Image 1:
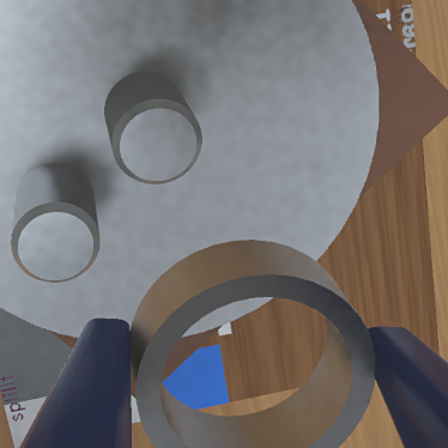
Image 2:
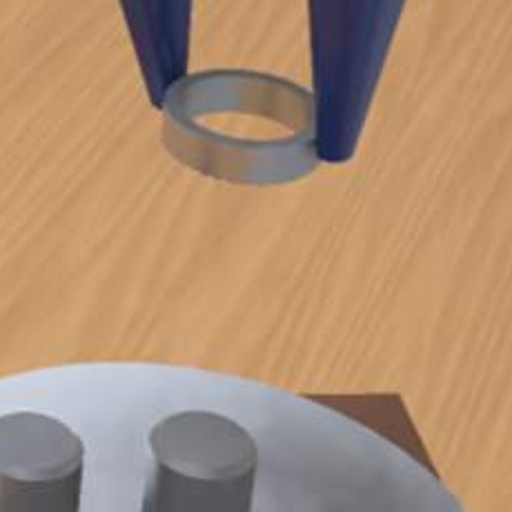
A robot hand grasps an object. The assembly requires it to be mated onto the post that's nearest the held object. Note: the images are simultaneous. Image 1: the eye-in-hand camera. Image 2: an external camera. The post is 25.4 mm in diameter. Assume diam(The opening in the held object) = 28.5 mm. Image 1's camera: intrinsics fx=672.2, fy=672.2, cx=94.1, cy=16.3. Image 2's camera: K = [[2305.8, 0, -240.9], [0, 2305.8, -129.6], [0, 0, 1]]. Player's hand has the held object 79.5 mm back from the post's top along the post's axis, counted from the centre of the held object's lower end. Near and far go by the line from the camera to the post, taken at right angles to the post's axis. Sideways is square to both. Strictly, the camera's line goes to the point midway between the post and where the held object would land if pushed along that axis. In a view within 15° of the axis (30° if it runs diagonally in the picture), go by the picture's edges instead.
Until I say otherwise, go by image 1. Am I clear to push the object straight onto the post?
Yes. It's lined up and straight, so push it straight on.
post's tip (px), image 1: [158, 145]
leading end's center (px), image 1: [239, 340]
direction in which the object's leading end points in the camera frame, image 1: [-0.07, -0.21, 0.97]
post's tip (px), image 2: [204, 438]
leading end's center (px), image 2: [241, 143]
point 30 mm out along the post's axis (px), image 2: [216, 331]
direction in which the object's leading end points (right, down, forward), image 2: [-0.02, 0.92, 0.40]
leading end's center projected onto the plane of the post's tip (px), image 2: [206, 436]
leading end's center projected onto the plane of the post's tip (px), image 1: [158, 141]
